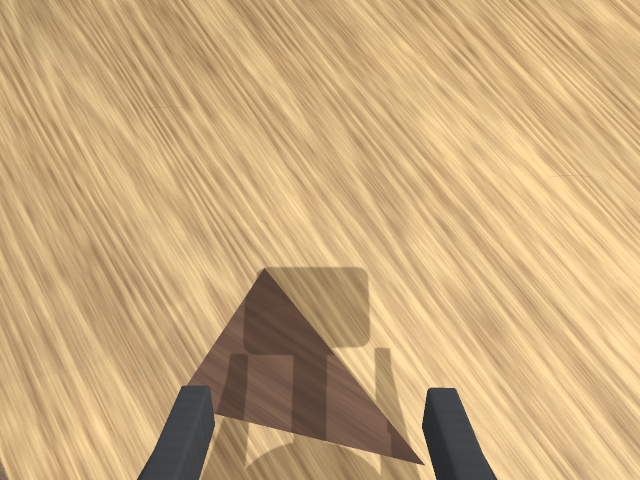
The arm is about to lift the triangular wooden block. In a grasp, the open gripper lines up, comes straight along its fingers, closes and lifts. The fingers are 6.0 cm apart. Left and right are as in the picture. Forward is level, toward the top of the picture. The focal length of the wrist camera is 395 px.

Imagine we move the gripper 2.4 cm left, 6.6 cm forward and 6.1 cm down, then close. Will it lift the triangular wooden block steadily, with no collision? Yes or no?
No
